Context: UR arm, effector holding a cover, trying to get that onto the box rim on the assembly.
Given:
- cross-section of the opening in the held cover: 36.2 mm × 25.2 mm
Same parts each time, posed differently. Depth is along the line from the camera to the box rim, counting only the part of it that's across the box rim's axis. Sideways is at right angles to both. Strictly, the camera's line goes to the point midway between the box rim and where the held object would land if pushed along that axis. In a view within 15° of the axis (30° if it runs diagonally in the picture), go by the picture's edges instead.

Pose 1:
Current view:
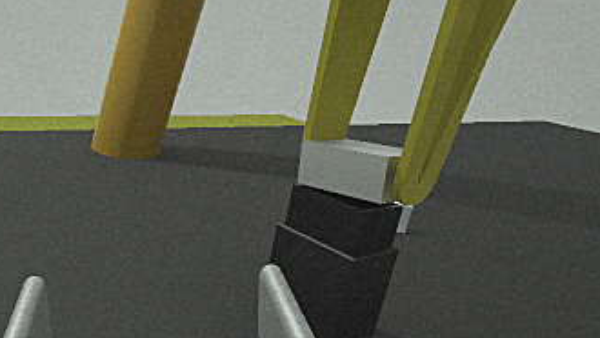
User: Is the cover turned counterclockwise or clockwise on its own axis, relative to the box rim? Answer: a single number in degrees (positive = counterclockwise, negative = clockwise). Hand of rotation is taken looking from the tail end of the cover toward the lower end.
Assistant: 0
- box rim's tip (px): [347, 194]

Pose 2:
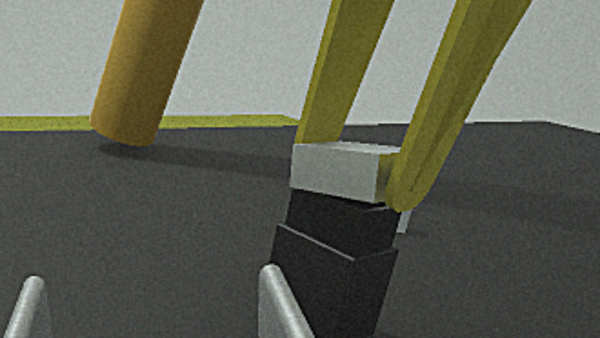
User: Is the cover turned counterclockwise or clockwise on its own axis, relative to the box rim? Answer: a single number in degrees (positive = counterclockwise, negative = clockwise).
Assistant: -1
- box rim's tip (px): [347, 194]

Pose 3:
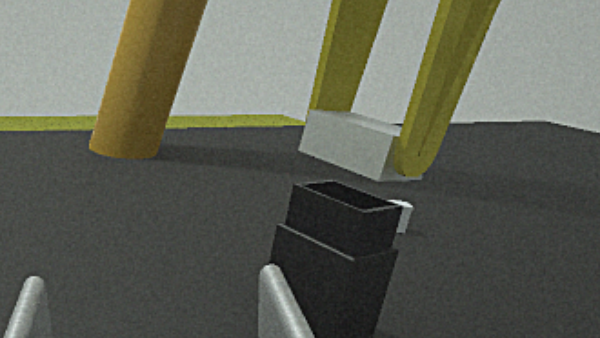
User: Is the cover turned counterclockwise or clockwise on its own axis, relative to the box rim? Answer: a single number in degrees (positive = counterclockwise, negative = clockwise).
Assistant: 0
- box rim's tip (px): [347, 194]

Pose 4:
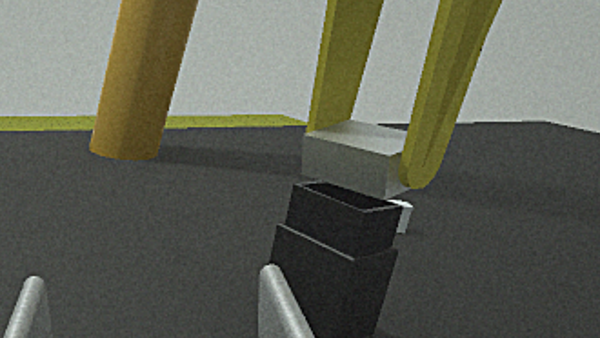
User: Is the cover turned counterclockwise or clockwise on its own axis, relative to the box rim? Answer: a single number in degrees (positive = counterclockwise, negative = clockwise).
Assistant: 1
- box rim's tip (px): [347, 194]

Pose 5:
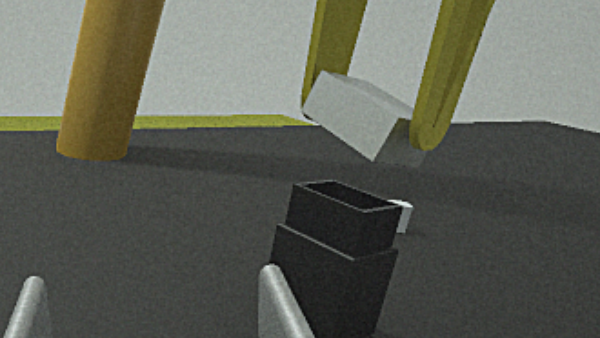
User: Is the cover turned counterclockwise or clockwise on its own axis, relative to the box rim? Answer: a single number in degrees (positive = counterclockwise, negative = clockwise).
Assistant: -3
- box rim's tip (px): [347, 194]

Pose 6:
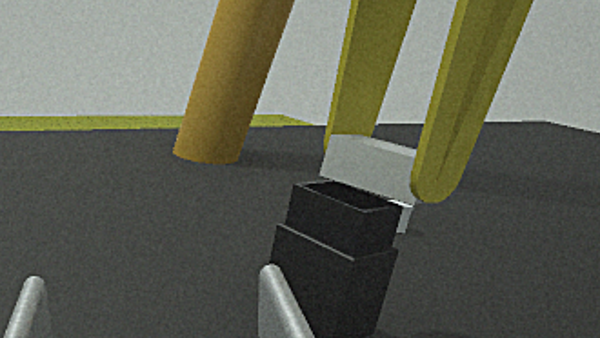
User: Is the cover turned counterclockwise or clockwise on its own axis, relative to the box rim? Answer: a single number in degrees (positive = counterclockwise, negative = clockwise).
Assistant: 14
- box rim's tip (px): [347, 194]

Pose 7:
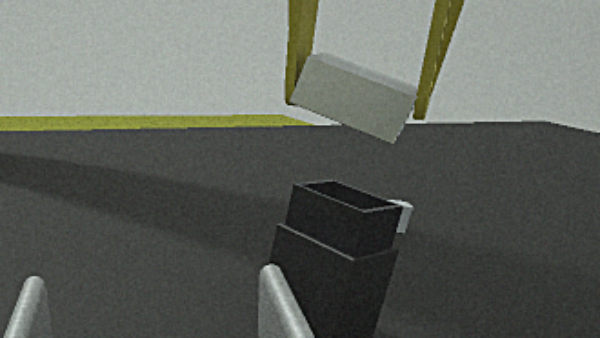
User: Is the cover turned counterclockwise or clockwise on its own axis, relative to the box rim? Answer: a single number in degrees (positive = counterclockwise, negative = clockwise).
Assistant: 29
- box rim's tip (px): [347, 194]

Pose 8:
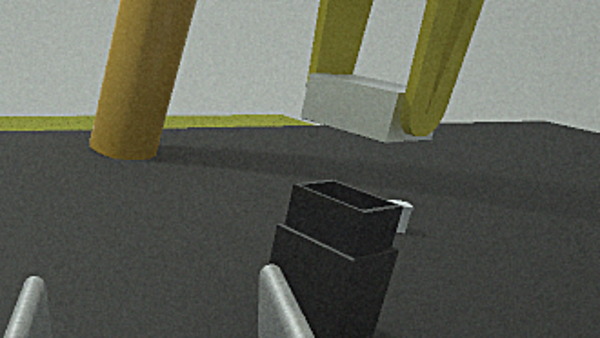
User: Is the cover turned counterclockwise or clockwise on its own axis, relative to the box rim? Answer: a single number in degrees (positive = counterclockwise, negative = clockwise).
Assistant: 0
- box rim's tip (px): [347, 194]
